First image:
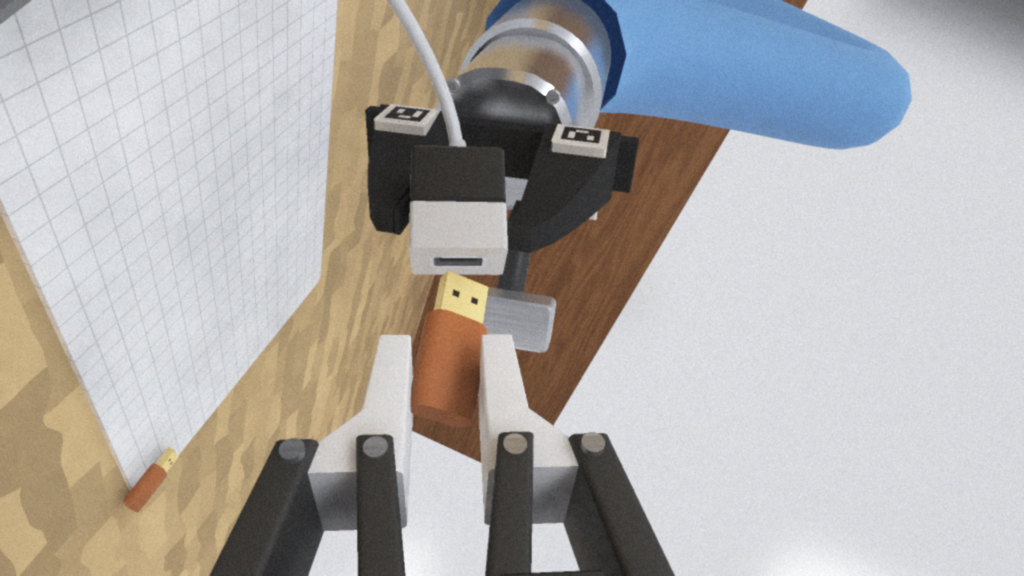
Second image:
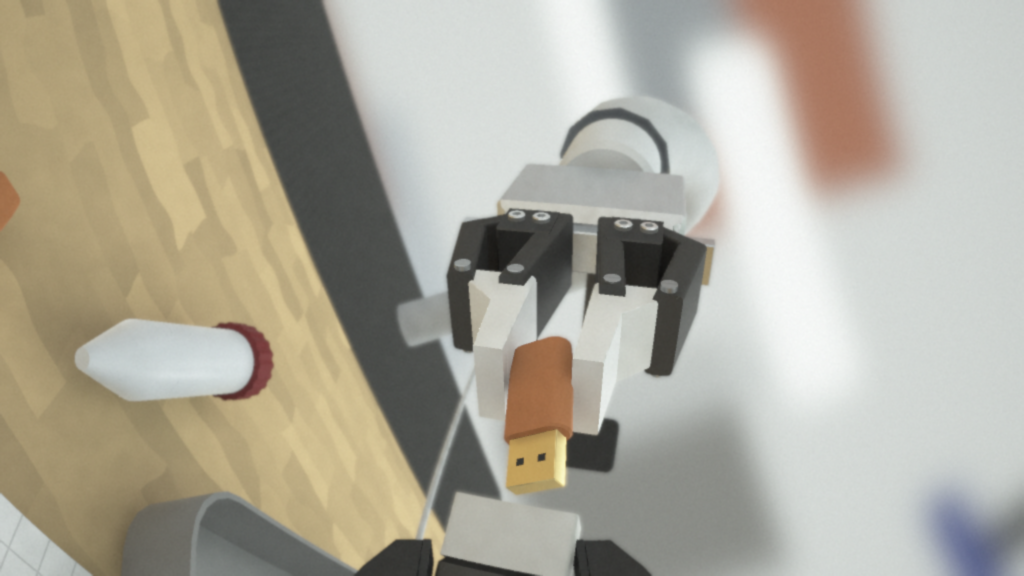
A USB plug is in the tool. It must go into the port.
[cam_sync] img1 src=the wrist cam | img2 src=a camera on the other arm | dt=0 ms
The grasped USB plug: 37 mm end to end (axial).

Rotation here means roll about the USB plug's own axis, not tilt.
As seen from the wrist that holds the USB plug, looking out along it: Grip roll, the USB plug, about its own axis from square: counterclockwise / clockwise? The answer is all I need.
clockwise
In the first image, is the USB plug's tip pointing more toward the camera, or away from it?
away
